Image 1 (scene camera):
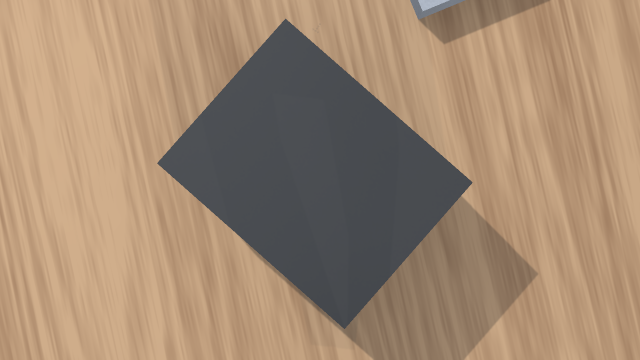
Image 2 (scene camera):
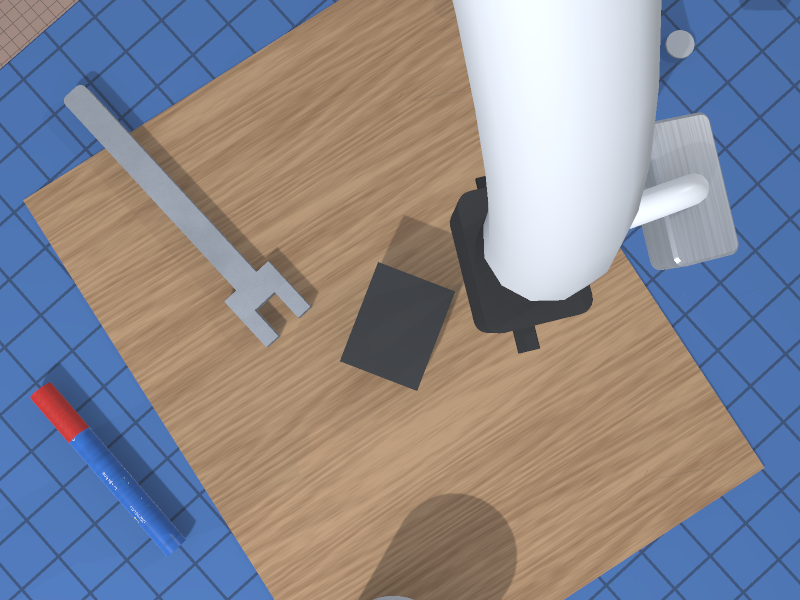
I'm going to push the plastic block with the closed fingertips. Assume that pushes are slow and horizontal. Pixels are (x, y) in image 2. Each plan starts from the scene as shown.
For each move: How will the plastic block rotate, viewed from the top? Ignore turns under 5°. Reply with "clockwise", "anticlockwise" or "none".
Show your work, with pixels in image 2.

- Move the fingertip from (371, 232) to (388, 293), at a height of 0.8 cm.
Center of mass: (397, 326)
The line of the push goes through the center of mass.
That leaves almost no lever to turn it.
Answer: none

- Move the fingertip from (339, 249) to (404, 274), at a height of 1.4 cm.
Center of mass: (397, 326)
Looking along the push, its line passes 3.4 cm left of the center of mass.
Pushing on the left turns it clockwise.
Answer: clockwise

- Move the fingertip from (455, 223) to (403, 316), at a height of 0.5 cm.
Center of mass: (397, 326)
The line of the push goes through the center of mass.
That leaves almost no lever to turn it.
Answer: none

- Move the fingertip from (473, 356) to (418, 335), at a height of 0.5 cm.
Center of mass: (397, 326)
Looking along the push, its line passes 0.1 cm left of the center of mass.
That leaves almost no lever to turn it.
Answer: none
